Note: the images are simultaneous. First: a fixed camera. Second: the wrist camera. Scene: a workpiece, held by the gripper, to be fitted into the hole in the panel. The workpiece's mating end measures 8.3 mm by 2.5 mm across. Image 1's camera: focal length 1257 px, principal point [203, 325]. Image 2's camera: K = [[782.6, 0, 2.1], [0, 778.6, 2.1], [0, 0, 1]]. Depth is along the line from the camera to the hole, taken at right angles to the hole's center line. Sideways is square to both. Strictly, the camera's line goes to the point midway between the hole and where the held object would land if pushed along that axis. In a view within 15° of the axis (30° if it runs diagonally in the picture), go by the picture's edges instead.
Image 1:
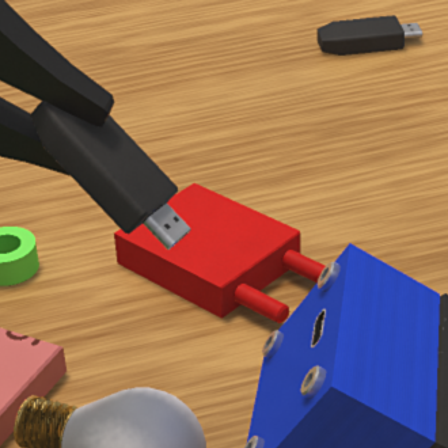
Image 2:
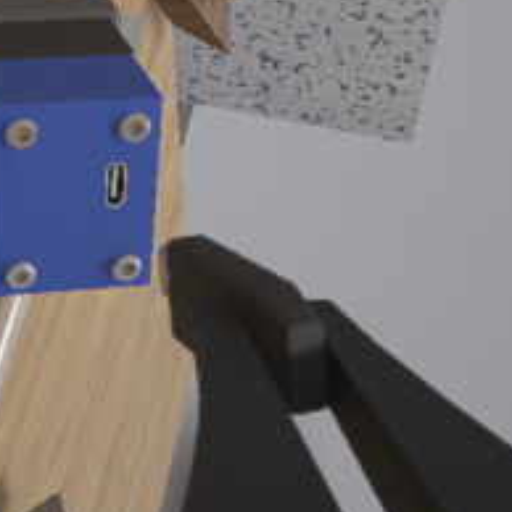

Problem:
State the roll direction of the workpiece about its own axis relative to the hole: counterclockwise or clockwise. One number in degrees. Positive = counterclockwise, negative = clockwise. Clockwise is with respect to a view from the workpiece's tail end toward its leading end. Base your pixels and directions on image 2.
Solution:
0
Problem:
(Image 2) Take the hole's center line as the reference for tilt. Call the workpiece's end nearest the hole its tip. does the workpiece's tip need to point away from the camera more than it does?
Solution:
no
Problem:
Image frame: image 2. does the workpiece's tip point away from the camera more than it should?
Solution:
yes
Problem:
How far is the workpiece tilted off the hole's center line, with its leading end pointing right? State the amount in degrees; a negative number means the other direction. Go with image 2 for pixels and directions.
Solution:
-15
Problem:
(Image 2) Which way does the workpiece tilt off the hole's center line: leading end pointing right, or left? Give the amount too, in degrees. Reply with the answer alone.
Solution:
left, 15°
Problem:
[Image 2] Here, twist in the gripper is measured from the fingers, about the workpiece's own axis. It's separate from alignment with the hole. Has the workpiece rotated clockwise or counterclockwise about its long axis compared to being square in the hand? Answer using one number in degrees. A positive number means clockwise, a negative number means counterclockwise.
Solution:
-4
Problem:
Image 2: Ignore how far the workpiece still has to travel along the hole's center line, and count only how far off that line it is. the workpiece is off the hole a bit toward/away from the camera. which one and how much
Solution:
toward, 3 mm
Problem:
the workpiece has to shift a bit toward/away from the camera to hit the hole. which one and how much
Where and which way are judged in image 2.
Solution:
away, 3 mm
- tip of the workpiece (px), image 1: [180, 240]
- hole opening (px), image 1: [318, 328]
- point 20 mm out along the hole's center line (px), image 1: [226, 277]
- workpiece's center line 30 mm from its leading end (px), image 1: [67, 120]
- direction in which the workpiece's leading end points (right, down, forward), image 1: [0.69, 0.73, 0.02]
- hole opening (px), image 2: [115, 184]
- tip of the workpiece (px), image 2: [166, 270]
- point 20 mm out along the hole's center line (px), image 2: [145, 247]
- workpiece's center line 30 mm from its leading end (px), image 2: [282, 350]
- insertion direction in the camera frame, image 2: [-0.11, -0.31, 0.94]
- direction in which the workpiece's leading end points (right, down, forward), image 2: [-0.25, 0.02, 0.97]
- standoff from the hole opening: 3.0 cm
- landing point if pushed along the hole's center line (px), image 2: [116, 169]
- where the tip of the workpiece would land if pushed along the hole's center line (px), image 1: [320, 317]
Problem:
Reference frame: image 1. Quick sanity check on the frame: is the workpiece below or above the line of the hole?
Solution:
Above
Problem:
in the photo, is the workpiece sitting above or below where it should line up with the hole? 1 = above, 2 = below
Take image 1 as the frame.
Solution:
1
